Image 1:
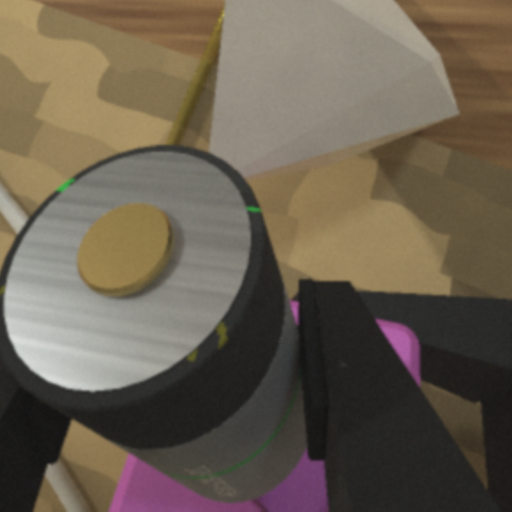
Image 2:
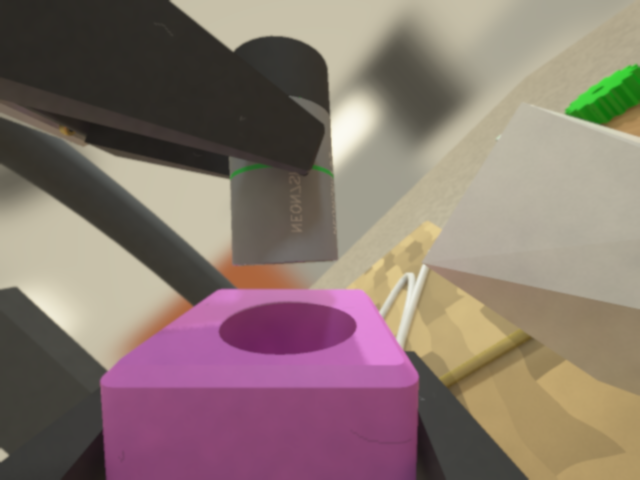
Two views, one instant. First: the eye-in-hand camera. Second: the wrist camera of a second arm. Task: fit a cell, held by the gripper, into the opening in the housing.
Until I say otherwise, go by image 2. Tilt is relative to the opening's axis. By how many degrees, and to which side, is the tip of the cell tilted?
2° to the right
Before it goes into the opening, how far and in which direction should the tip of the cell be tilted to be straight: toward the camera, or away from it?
9° away from the camera
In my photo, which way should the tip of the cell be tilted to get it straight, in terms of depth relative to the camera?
Away from the camera
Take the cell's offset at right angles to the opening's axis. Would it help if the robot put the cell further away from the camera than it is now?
No
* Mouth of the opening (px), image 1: [310, 422]
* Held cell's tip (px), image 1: [236, 400]
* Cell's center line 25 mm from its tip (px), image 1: [197, 345]
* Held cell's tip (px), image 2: [286, 263]
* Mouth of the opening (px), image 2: [289, 322]
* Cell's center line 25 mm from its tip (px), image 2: [282, 166]
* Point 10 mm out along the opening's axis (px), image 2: [289, 275]
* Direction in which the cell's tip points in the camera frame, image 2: [0.05, 1.00, -0.08]
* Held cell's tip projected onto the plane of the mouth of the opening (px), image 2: [286, 304]
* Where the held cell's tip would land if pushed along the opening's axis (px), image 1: [239, 418]
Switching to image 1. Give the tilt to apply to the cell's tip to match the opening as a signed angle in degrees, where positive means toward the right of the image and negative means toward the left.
-9°
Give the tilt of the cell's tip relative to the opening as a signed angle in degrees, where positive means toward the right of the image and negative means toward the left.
+9°
